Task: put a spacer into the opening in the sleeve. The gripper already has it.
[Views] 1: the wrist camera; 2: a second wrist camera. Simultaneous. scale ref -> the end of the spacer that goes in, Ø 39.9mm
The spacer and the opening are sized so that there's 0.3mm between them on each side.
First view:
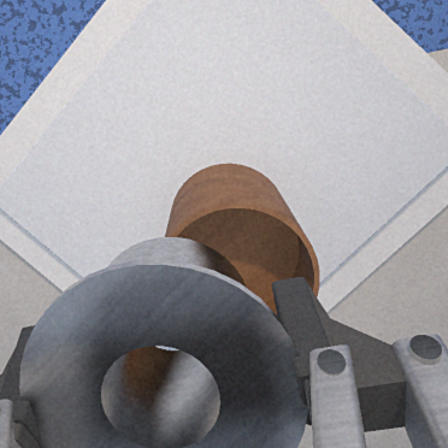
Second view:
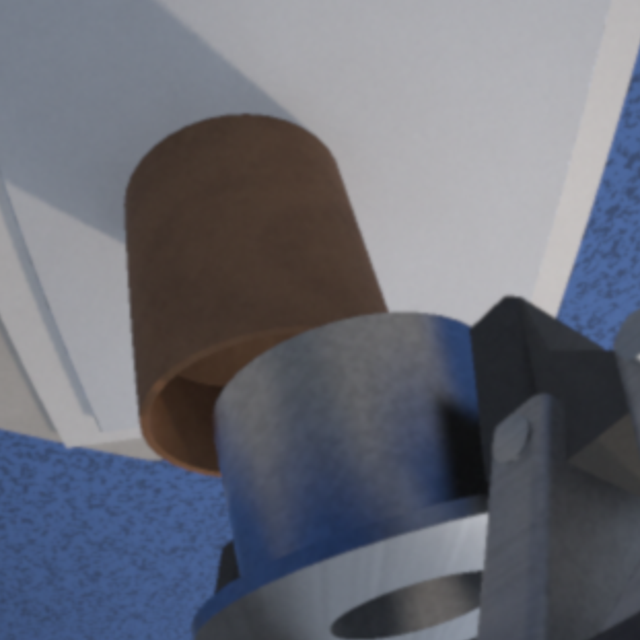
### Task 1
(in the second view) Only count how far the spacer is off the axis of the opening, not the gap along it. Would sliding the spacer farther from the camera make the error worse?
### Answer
No
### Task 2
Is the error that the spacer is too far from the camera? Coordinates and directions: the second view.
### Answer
No
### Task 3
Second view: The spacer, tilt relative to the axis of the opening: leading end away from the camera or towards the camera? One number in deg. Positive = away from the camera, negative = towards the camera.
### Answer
0.0
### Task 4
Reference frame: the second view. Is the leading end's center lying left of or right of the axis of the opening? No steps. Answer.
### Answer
right
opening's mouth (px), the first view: (237, 279)
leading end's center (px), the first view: (171, 311)
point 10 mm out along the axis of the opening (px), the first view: (240, 298)
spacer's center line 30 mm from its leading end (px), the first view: (160, 398)
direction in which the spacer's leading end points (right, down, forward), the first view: [0.09, -0.20, 0.98]
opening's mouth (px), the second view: (278, 412)
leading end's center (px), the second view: (357, 404)
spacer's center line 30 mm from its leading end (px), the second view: (420, 607)
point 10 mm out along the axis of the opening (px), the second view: (290, 467)
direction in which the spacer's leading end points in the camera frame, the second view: [-0.27, -0.65, 0.71]
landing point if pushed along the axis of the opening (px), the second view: (340, 348)
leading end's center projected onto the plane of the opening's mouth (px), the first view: (174, 291)
